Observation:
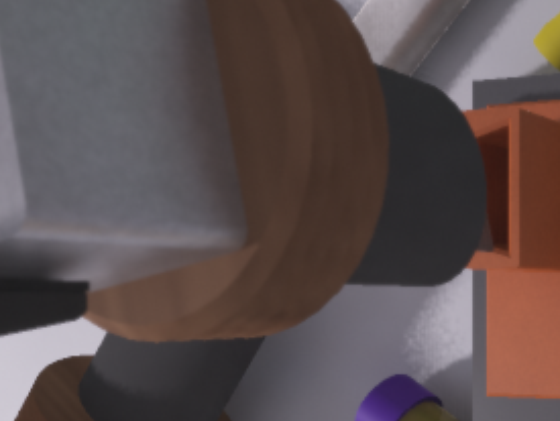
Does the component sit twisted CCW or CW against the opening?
It sits twisted 12° CCW.
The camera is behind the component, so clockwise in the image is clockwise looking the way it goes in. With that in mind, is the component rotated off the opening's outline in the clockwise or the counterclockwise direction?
It's rotated off in the counterclockwise direction.
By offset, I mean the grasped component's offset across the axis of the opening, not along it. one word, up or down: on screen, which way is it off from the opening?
down
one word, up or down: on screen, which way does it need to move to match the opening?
up
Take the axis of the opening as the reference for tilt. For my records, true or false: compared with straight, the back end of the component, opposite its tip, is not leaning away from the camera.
True
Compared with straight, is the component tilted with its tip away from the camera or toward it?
It's tilted with its tip away from the camera.
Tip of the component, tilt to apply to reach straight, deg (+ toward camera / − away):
4°
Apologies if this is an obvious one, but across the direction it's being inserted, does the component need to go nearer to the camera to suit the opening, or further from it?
further
